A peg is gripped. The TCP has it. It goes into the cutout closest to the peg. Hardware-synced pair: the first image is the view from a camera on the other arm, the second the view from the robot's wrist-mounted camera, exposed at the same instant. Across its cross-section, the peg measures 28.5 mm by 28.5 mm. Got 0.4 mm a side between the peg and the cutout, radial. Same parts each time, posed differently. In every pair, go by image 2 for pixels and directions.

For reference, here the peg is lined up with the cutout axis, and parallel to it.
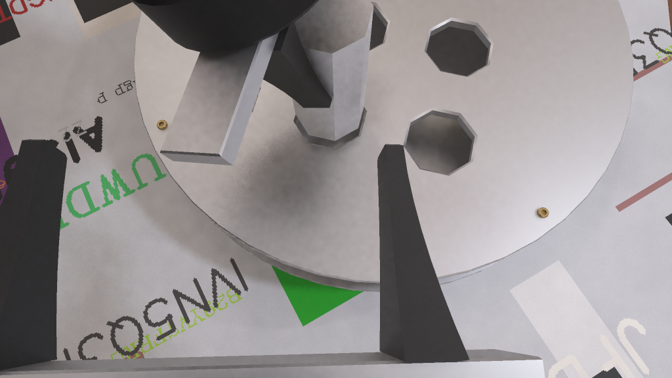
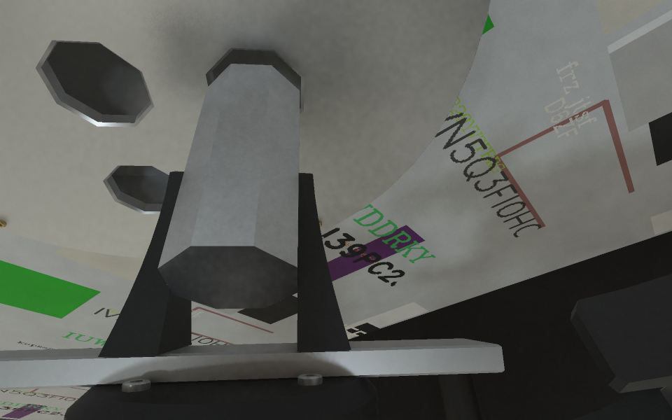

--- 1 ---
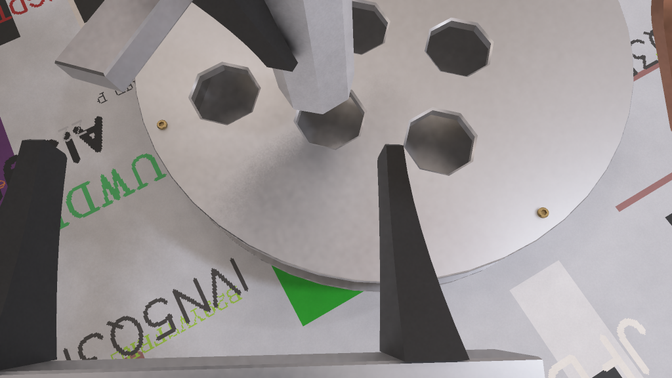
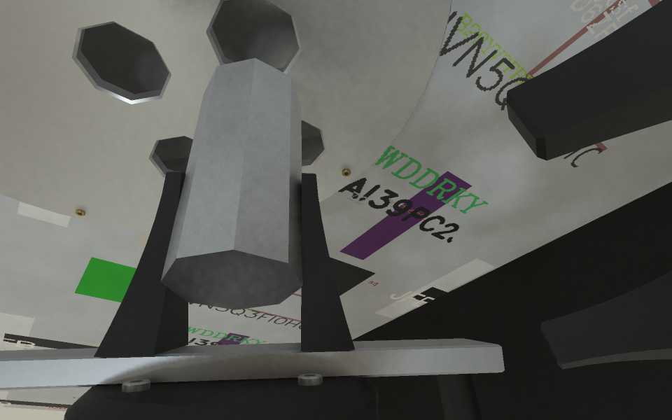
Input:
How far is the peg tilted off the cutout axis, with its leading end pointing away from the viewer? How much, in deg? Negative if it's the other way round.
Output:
-2
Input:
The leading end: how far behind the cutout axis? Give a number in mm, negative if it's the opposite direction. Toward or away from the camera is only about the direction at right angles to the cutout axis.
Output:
4.5
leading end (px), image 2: (253, 100)
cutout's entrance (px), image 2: (255, 41)
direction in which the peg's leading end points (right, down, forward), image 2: [-0.06, -0.81, 0.58]

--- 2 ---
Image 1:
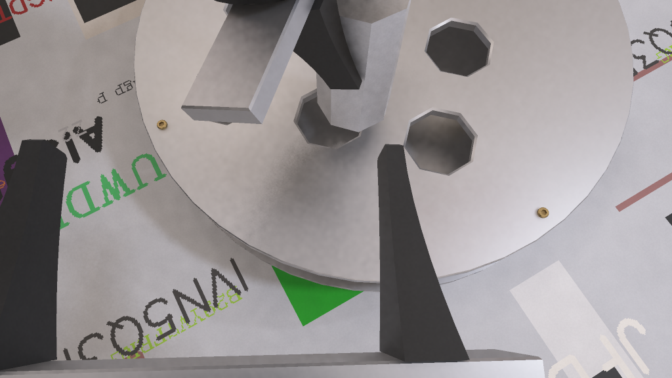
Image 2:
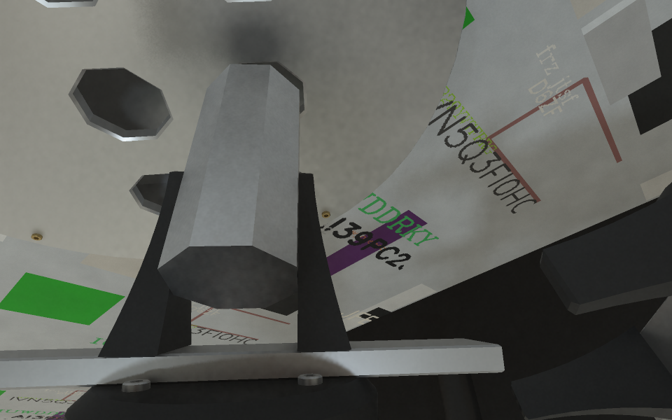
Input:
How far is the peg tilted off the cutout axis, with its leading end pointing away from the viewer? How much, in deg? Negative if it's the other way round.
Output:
0
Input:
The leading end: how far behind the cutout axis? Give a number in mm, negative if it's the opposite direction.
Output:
-9.9
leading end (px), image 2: (255, 104)
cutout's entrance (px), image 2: (264, 100)
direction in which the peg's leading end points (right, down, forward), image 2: [-0.05, -0.78, 0.62]

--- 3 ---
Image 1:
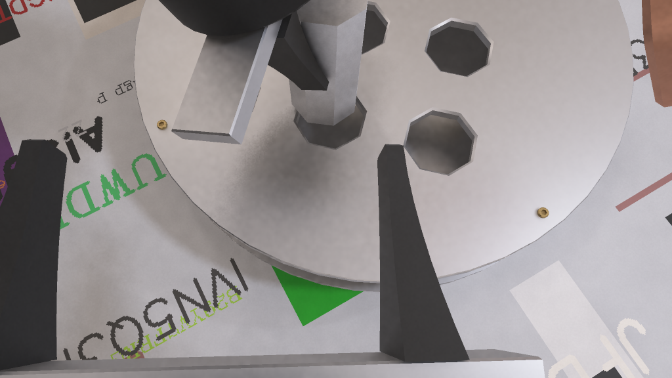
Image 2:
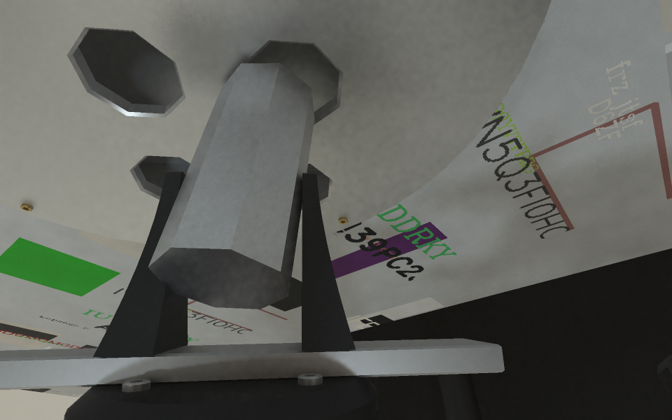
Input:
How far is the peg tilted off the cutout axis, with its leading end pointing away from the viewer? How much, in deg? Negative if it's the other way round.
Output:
1
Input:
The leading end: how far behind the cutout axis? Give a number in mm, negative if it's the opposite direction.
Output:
5.5
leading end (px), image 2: (269, 103)
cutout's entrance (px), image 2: (292, 87)
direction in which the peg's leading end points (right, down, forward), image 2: [0.06, -0.79, 0.61]

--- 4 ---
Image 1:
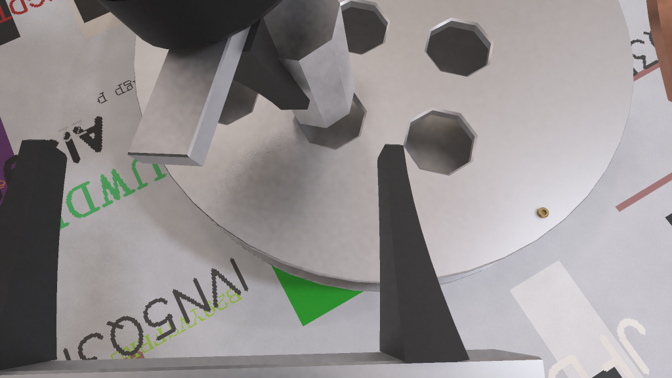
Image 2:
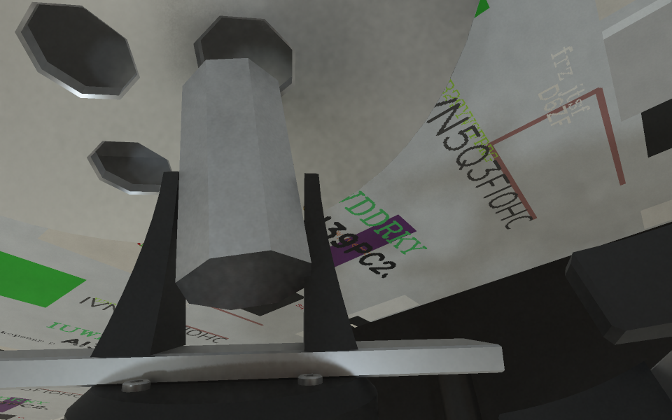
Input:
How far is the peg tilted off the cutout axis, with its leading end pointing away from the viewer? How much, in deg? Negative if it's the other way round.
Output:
-1
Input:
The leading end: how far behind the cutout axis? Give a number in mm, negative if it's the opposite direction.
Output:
5.8
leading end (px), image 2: (234, 98)
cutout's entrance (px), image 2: (246, 66)
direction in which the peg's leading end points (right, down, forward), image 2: [-0.20, -0.82, 0.54]

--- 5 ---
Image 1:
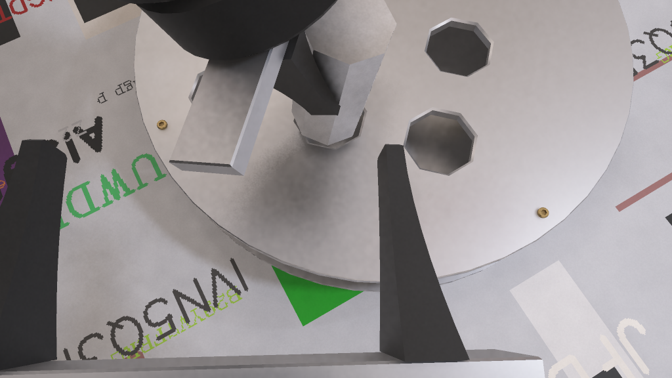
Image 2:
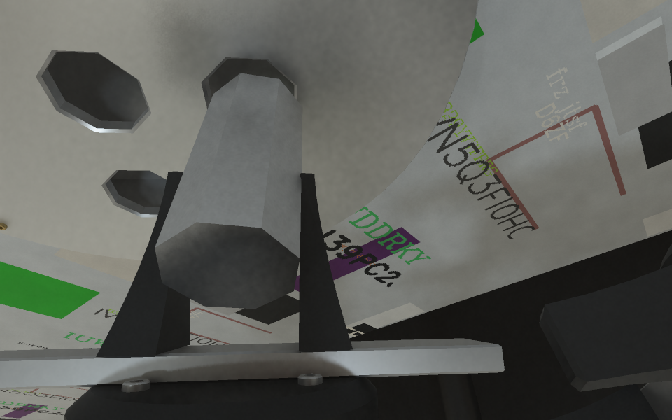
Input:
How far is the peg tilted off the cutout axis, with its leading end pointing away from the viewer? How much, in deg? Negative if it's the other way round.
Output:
7
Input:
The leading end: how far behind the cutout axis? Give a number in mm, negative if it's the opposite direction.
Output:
0.1
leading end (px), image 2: (258, 116)
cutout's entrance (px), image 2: (251, 100)
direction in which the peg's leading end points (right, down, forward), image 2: [-0.05, -0.69, 0.72]
